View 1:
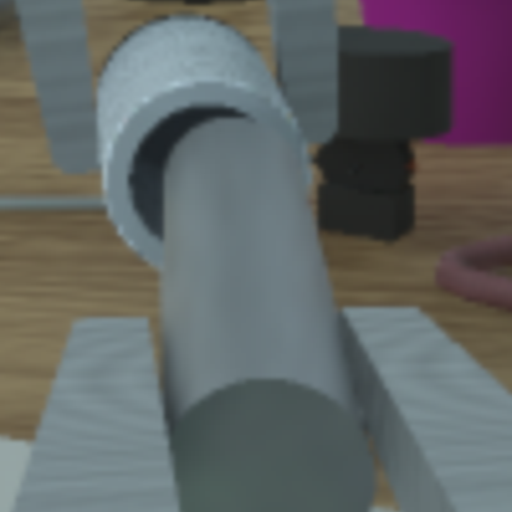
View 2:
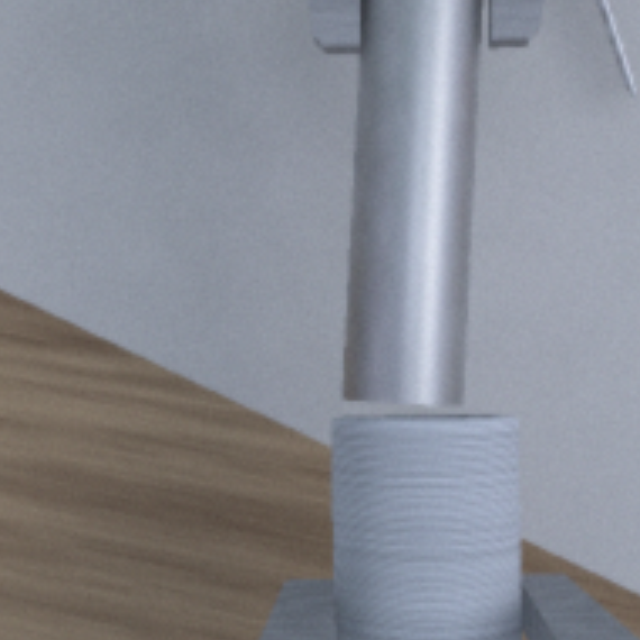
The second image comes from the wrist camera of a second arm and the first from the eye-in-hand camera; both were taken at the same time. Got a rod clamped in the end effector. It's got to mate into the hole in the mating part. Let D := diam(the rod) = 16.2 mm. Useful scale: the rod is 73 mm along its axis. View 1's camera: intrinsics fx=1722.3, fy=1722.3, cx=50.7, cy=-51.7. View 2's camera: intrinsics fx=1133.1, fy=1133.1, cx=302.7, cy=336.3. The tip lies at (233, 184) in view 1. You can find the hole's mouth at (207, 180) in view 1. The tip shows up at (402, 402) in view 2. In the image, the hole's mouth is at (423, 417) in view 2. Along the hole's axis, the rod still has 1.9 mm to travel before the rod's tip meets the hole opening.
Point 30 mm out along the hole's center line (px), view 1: (233, 269)
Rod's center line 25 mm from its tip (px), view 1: (241, 258)
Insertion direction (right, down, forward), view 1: [0.00, -0.17, 0.99]
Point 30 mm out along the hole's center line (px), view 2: (420, 193)
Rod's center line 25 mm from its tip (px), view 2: (411, 216)
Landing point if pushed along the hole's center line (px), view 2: (402, 417)
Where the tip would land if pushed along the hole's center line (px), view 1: (231, 179)
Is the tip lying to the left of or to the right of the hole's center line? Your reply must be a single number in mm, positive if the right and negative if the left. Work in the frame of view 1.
3
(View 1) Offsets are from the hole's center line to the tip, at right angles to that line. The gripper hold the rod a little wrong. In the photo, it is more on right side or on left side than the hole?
Right side
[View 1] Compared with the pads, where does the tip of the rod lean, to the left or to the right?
Right
